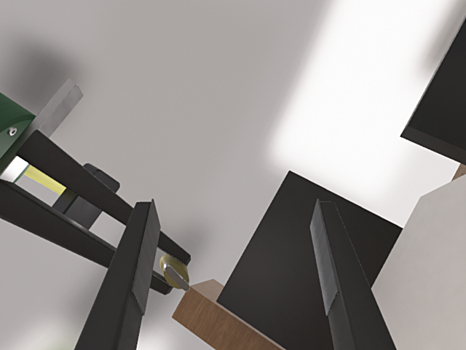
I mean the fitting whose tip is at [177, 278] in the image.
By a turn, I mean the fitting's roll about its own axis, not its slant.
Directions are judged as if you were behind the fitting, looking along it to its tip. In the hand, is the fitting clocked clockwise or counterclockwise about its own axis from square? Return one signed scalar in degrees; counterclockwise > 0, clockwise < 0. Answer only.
11.7
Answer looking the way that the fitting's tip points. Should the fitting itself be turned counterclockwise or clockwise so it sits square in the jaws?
Clockwise
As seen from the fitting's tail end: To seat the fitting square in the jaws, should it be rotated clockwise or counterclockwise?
Clockwise
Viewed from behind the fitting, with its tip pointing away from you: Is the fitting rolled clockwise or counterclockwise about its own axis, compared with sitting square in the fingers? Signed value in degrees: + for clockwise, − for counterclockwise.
-11.7
